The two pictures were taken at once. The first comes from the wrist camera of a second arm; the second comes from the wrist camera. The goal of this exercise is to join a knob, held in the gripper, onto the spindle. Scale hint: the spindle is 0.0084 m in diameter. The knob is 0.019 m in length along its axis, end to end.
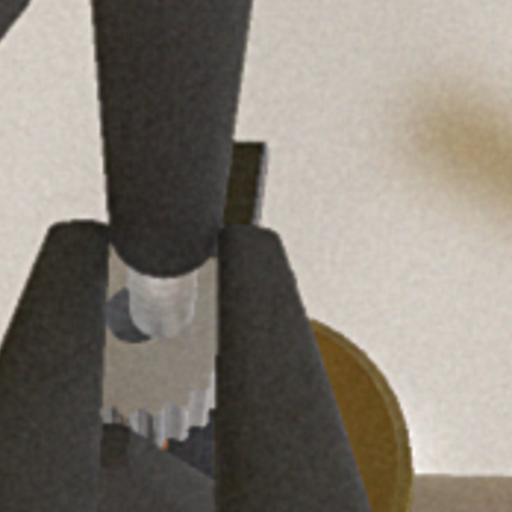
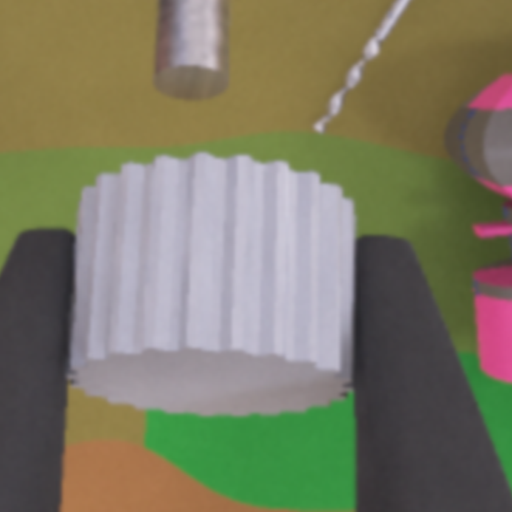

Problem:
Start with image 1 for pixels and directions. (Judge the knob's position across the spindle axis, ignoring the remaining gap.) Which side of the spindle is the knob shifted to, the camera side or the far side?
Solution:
The far side, 3.8 mm.
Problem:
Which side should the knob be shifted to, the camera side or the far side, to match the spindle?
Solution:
The camera side, 3.8 mm.
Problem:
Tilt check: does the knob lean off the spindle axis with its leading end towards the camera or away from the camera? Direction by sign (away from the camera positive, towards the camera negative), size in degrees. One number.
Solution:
1.2
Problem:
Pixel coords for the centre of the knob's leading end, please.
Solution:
(135, 314)
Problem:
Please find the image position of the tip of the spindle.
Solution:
(161, 307)
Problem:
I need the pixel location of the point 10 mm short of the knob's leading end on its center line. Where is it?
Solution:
(136, 337)
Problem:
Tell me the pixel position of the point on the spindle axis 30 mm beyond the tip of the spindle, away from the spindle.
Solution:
(159, 372)
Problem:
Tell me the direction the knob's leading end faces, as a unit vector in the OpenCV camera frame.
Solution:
[-0.01, -0.34, -0.94]
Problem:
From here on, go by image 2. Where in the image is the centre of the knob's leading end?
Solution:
(216, 212)
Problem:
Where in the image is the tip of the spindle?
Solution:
(190, 83)
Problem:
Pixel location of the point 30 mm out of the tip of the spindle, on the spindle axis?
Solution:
(182, 346)
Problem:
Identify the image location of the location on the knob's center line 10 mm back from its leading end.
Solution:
(213, 299)
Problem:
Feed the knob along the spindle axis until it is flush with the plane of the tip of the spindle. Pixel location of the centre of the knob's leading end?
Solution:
(219, 100)
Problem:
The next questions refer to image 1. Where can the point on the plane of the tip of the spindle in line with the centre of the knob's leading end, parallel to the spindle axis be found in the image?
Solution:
(133, 279)
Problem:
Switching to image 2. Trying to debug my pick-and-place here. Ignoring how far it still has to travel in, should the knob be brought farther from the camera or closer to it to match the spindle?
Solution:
Closer
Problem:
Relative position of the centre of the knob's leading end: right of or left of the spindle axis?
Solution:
right
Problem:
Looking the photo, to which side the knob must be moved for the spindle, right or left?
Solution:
Left
